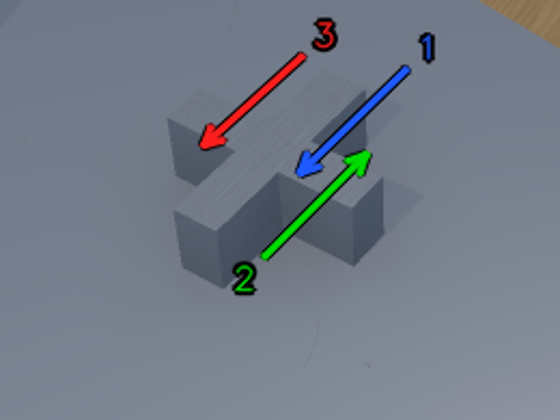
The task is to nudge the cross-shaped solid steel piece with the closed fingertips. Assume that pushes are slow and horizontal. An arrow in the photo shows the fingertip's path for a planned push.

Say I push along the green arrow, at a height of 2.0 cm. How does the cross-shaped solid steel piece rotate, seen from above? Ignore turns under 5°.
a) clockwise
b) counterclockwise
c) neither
b
